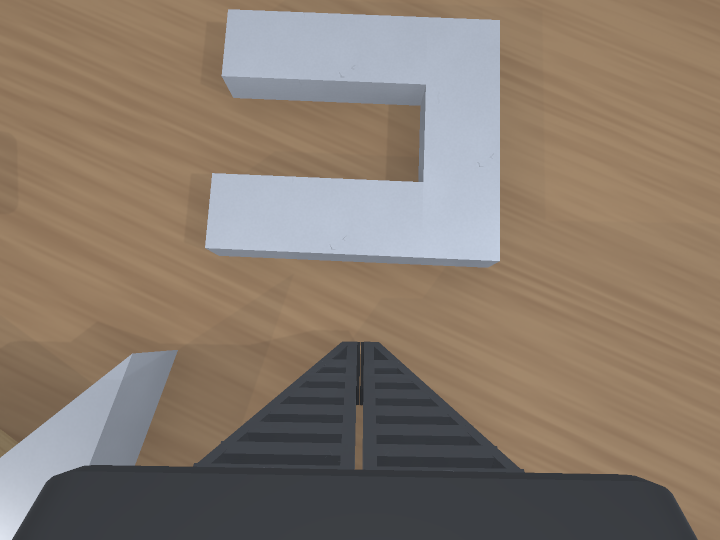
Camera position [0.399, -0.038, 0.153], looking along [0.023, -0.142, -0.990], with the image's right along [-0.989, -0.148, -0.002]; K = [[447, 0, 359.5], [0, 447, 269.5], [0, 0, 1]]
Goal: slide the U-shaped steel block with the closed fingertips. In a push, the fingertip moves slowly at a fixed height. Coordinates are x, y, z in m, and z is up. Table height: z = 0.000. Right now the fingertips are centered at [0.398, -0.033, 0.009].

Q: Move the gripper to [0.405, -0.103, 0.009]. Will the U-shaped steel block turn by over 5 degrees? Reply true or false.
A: false
